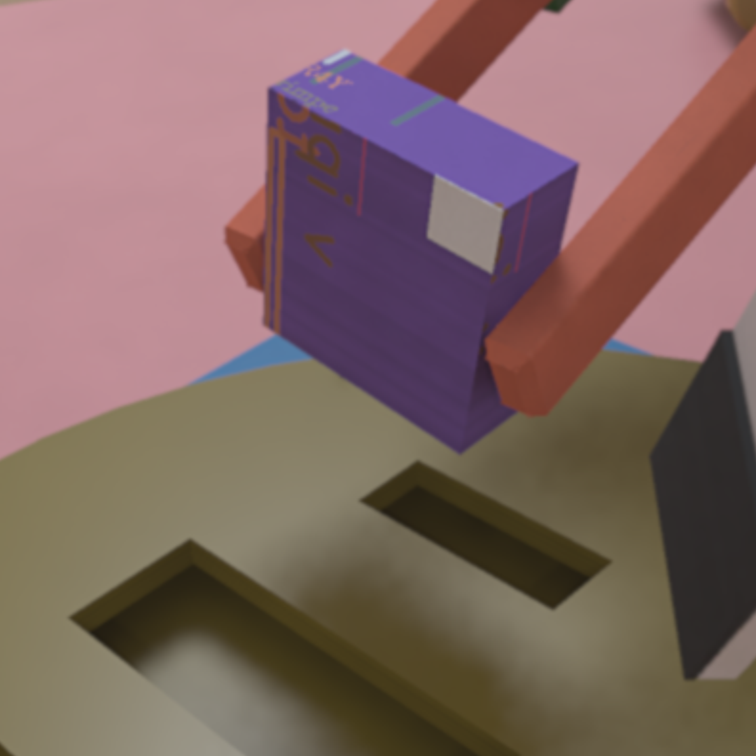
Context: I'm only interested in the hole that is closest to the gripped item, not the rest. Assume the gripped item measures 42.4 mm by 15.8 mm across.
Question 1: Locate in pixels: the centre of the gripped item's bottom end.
(389, 364)
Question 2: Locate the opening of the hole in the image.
(480, 529)
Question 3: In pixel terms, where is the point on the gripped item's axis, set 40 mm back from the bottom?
(415, 143)
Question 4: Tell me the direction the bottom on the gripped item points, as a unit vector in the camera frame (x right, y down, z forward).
[0.02, 0.67, 0.74]
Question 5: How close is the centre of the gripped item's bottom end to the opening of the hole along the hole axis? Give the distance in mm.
35.0 mm
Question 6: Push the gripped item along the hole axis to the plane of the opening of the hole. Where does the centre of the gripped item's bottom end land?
(389, 531)
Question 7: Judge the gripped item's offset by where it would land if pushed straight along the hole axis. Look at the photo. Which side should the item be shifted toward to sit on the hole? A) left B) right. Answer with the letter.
B
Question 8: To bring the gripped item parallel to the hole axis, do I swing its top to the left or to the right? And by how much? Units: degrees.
Left, 5 degrees
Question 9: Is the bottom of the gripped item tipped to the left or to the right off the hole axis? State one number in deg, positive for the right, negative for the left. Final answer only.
-5
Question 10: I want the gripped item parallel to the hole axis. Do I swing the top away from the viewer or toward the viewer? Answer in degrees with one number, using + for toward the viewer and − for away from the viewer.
-7
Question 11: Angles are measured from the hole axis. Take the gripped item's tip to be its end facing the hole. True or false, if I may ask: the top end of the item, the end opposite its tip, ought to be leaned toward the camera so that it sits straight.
False
